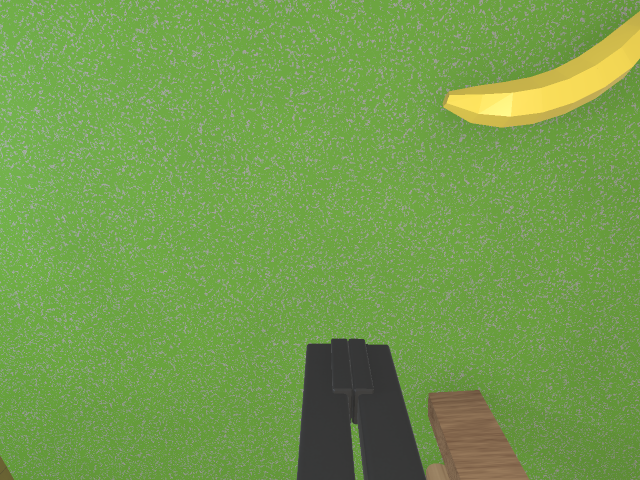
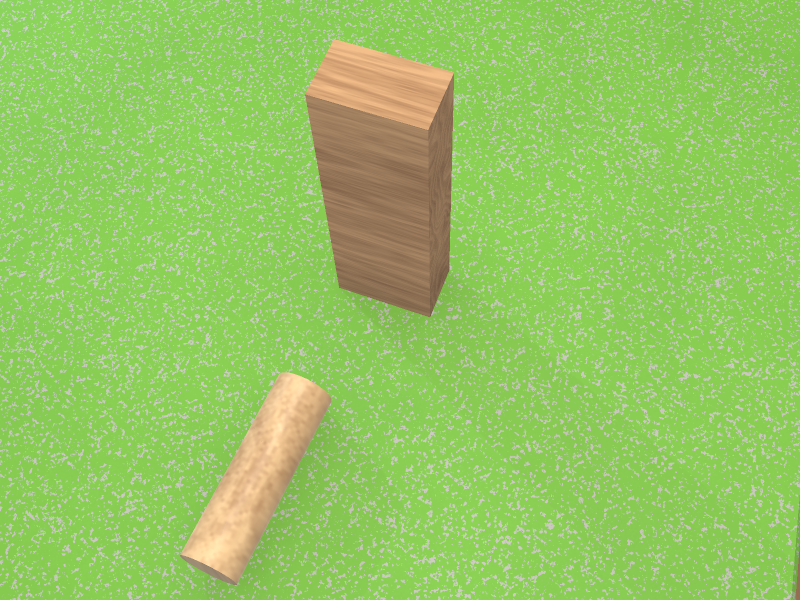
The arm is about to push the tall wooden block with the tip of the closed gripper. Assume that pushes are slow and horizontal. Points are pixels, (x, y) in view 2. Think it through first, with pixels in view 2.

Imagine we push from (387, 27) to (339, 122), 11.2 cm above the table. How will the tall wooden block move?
Center of mass: (388, 195)
The push is 11.2 cm up, and the edge of the base is 1.4 cm past the center of mass.
Tipping takes table friction over about 0.1, and most tables have more.
Answer: It starts to tip over.
